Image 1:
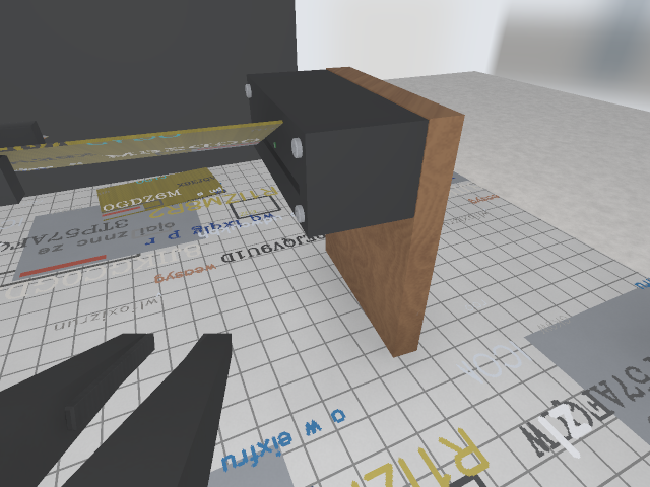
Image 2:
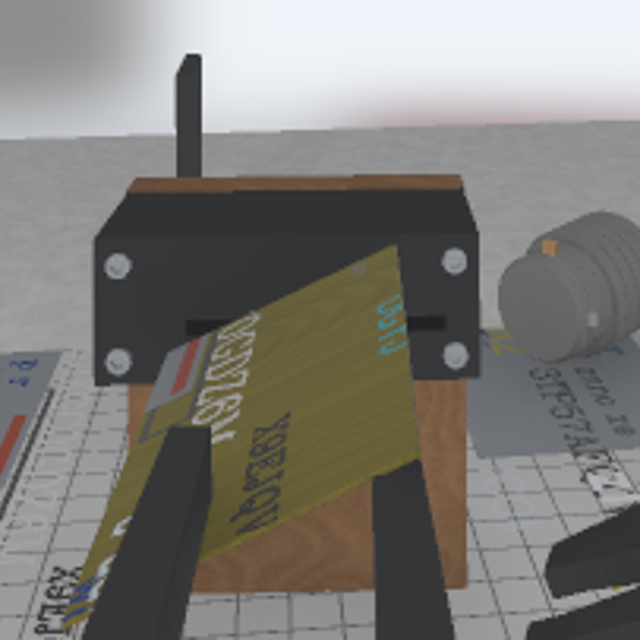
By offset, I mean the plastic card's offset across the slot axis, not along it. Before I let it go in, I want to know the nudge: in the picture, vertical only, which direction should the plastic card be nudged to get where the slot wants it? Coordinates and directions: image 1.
Down
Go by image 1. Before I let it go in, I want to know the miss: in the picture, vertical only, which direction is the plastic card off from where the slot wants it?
Up
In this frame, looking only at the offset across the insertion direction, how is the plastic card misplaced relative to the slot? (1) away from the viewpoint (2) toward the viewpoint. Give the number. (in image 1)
1
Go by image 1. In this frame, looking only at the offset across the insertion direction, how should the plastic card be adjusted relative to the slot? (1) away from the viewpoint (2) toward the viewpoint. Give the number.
2
